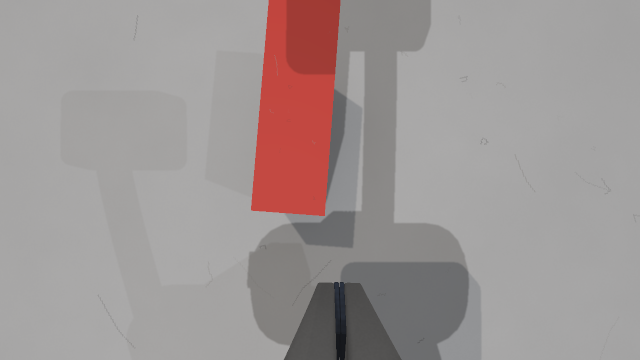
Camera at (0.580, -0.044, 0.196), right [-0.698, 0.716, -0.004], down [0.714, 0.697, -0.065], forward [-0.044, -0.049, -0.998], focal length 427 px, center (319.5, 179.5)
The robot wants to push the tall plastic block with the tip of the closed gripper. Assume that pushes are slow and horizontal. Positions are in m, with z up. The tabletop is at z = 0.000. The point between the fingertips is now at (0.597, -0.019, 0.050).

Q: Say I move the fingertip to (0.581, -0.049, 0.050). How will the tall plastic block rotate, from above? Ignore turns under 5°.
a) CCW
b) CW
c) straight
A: c
